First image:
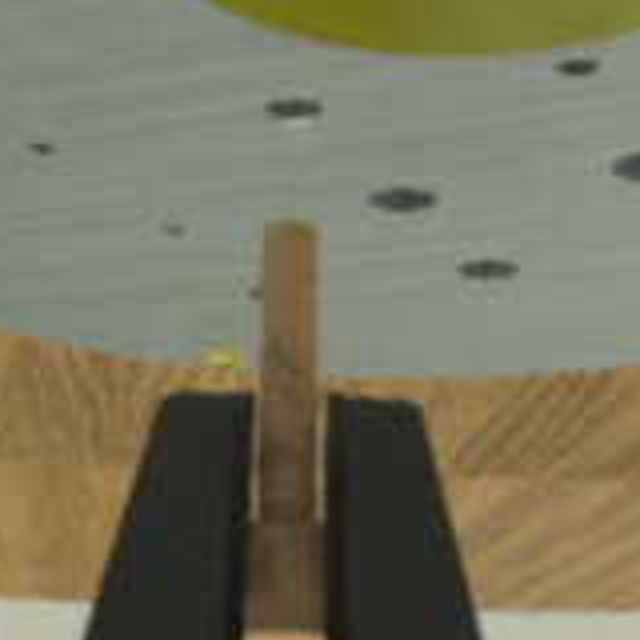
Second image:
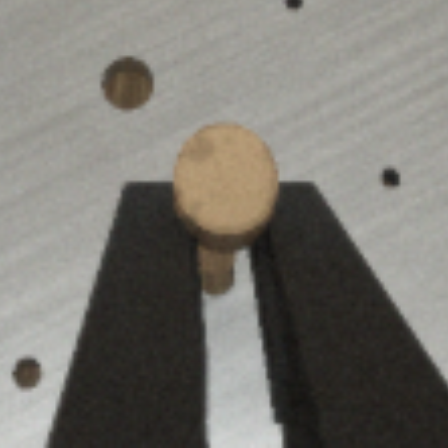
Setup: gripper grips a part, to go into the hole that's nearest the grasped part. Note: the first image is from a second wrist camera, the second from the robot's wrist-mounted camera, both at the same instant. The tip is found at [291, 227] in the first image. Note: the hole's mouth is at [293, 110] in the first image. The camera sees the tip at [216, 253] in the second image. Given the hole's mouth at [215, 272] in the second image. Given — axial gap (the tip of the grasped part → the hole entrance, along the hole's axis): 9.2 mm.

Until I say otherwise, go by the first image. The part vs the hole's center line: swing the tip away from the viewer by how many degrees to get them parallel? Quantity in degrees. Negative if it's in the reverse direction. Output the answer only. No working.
0
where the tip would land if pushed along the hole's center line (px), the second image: [214, 272]
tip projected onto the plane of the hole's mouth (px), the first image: [293, 110]
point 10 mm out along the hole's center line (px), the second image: [217, 251]
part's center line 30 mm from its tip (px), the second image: [226, 176]
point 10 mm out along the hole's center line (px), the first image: [290, 238]
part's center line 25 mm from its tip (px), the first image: [286, 570]

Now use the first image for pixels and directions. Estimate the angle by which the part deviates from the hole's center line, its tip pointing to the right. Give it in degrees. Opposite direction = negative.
0

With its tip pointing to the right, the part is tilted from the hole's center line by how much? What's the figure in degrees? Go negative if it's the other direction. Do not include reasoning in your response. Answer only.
0

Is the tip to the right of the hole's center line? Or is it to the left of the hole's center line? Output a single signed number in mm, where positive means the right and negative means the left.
0
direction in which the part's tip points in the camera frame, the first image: [-0.01, -0.92, 0.39]
